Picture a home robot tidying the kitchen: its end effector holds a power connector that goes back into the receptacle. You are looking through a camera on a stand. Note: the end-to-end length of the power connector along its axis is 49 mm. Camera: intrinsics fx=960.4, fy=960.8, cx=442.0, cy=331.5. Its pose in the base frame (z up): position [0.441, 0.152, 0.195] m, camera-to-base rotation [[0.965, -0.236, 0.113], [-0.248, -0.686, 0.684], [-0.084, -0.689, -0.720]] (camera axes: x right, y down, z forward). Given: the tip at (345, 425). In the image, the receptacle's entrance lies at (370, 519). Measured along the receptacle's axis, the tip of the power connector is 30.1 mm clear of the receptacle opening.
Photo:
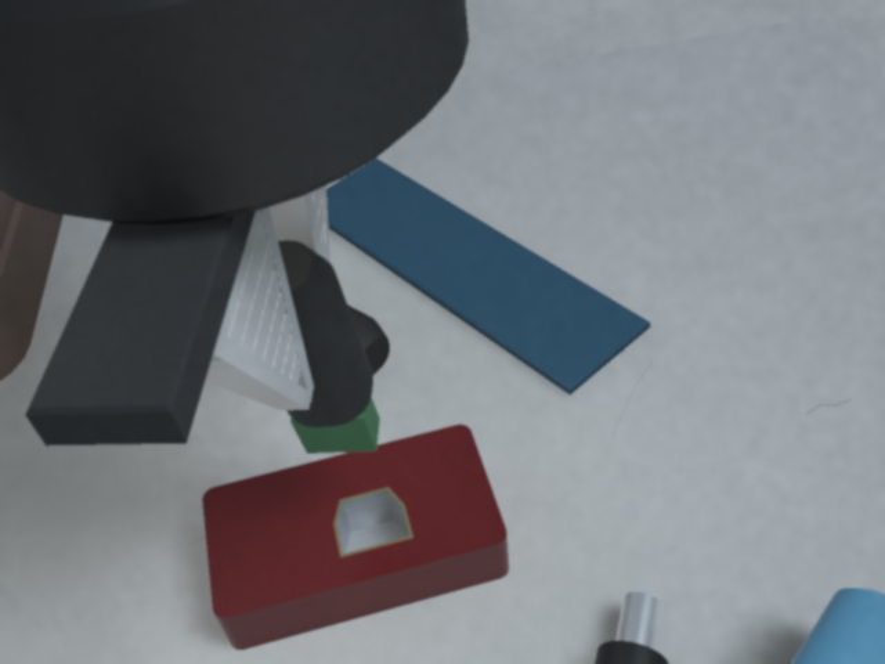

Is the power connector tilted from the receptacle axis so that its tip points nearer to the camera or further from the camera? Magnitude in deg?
5 deg further
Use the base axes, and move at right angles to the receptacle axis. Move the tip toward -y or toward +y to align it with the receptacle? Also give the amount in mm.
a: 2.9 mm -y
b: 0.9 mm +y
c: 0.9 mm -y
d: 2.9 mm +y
a
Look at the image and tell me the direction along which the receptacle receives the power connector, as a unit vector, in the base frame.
[0.00, 0.00, -1.00]
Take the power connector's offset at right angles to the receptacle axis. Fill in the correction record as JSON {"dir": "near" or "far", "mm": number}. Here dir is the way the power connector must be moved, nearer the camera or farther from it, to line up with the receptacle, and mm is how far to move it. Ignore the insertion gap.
{"dir": "near", "mm": 2.9}
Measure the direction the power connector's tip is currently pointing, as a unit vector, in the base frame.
[0.09, 0.09, -0.99]
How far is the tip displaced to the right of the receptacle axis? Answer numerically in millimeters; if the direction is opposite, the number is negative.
-0.3
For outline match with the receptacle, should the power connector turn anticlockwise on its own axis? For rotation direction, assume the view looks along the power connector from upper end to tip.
yes
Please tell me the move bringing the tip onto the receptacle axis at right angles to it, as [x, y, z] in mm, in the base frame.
[0.3, -2.9, 0.0]
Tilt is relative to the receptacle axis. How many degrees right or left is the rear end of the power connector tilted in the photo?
5° left.
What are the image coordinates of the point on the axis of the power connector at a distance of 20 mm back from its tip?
(320, 368)
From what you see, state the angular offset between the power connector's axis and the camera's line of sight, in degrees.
35
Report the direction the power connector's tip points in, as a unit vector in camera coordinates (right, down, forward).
[0.15, 0.60, 0.79]
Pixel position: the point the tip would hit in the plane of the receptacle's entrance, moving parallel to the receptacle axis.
(366, 509)
